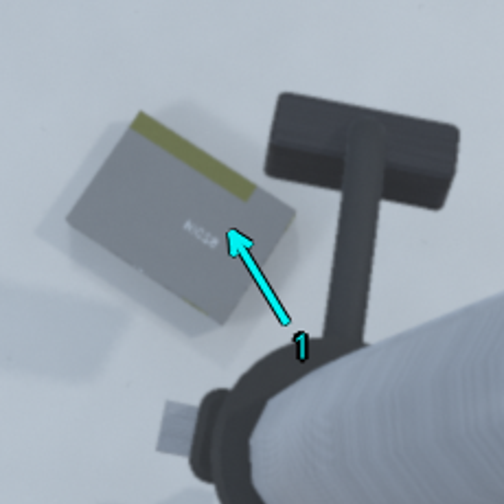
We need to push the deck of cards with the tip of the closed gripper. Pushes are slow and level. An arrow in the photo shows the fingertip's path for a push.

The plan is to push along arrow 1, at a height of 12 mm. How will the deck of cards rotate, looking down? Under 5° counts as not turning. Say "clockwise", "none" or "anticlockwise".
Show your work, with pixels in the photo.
The push goes from (285, 321) to (232, 233).
In the photo, it goes mostly up.
The center of mass is at (181, 217).
The push's line passes right of the center of mass.
Pushing up, right of the center of mass, turns it counterclockwise.
Answer: anticlockwise
